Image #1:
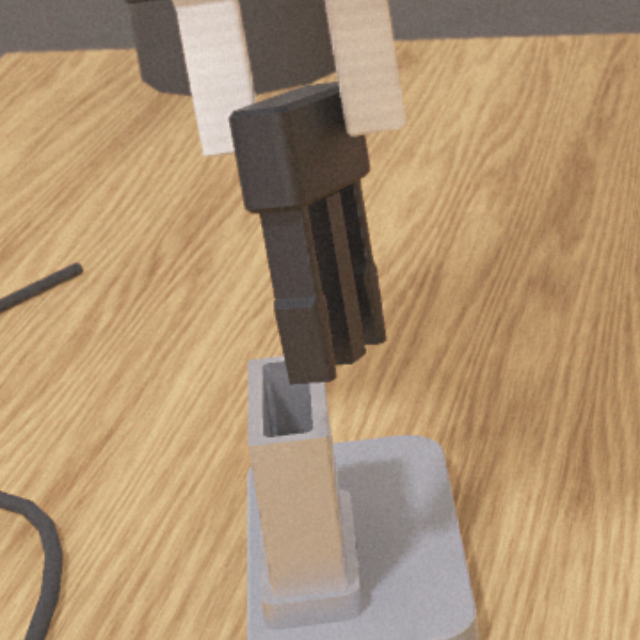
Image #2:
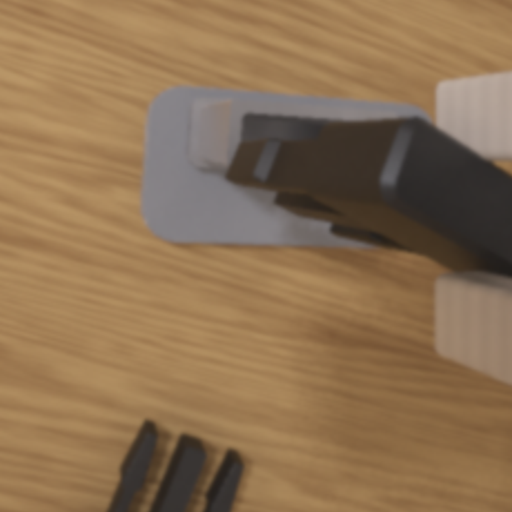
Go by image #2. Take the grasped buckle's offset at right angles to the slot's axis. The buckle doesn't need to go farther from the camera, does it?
Yes, it does.

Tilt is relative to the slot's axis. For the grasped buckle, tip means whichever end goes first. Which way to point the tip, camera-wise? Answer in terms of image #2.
Away from the camera.

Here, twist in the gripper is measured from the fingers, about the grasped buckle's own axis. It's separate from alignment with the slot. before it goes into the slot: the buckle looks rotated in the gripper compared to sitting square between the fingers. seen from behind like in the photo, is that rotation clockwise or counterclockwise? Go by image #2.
clockwise

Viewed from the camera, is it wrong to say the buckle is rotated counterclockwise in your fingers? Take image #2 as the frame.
Yes

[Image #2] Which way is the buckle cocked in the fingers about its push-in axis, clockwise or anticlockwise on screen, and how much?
clockwise, 24°

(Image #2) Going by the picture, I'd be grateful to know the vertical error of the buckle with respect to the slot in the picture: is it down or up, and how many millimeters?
Down, 10.8 mm

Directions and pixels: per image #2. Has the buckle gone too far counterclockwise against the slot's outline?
No

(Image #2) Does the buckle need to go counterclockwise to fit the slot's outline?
Yes

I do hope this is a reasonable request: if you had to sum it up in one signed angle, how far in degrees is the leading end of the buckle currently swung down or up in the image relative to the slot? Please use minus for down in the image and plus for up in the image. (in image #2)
-3°
